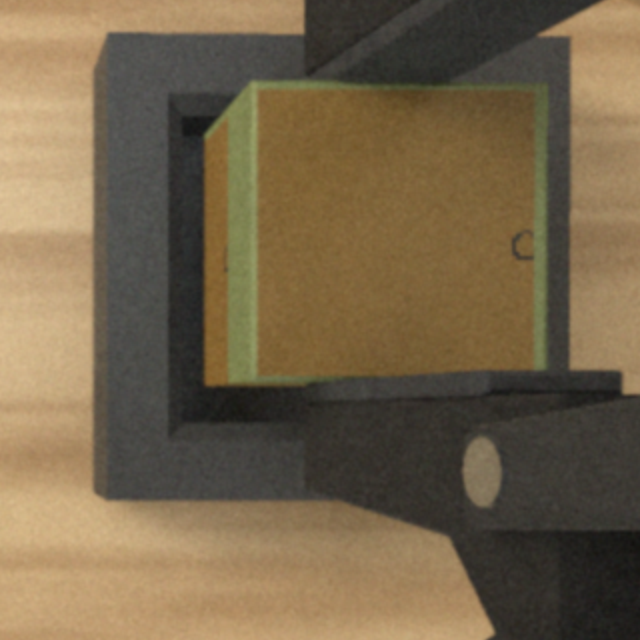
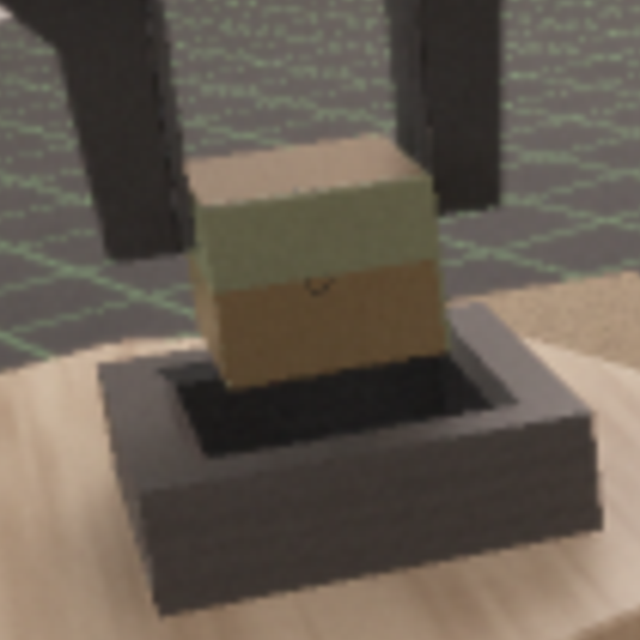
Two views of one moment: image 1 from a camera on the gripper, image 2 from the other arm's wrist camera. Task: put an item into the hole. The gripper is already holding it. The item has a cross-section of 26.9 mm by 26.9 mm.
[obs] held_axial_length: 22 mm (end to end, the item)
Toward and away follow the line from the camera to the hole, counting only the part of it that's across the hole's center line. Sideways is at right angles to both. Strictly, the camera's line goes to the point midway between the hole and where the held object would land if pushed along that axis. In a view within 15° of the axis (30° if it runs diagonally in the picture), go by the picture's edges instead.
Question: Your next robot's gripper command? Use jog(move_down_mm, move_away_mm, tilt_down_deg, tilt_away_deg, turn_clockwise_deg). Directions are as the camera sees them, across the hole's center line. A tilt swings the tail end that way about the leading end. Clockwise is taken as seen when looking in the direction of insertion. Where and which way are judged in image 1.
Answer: jog(1.2, 2.5, 0, 0, 0)
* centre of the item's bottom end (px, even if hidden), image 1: (328, 260)
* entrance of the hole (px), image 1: (340, 267)
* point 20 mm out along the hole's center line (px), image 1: (403, 242)
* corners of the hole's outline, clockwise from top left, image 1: (185, 111), (493, 113), (493, 422), (185, 422)
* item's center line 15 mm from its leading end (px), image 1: (374, 241)
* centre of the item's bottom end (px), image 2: (322, 342)
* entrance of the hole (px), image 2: (330, 386)
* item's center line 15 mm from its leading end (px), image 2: (306, 226)
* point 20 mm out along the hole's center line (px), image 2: (309, 231)
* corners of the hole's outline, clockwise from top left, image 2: (171, 370), (436, 327), (502, 402), (207, 454)
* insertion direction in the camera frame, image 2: [0.06, 0.94, 0.34]
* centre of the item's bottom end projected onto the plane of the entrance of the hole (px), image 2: (327, 379)
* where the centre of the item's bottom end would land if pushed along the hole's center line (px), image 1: (315, 266)
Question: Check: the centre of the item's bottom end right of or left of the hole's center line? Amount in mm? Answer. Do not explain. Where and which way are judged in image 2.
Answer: 0 mm
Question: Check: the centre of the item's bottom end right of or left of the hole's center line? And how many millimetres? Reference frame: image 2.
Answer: 0 mm
